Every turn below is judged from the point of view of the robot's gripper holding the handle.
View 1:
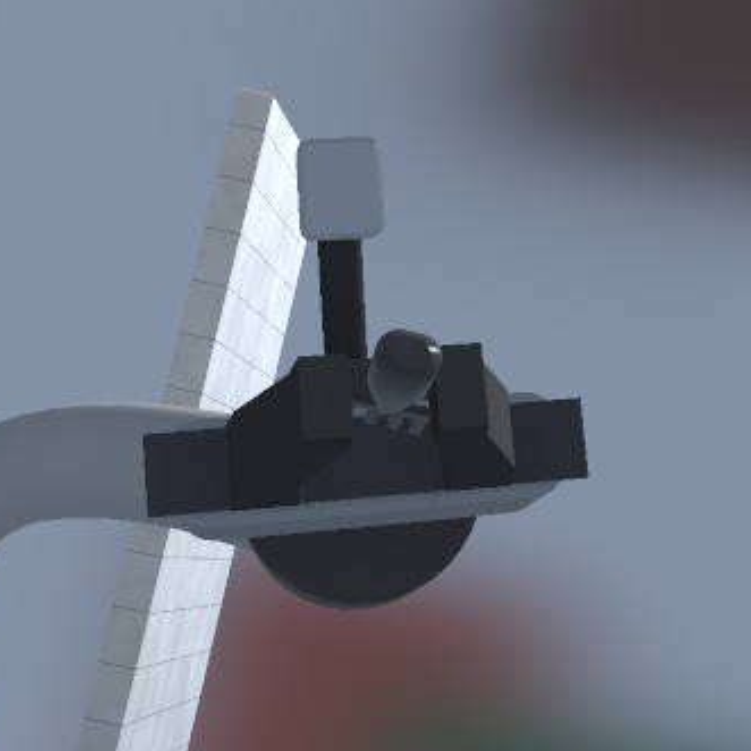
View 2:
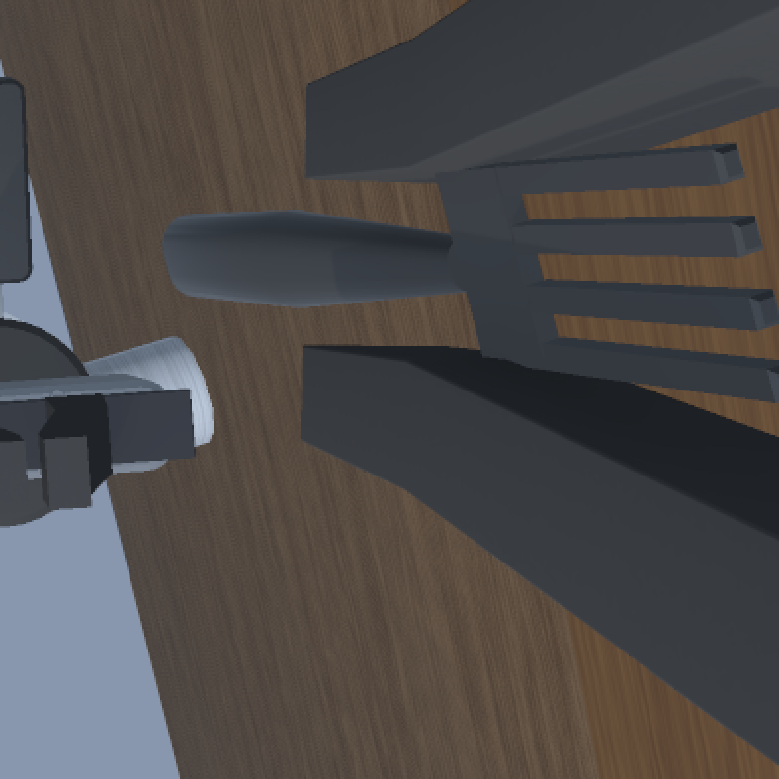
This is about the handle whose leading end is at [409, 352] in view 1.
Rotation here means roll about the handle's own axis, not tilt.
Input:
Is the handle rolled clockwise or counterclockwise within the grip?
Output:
counterclockwise
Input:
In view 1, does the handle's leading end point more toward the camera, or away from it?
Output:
toward
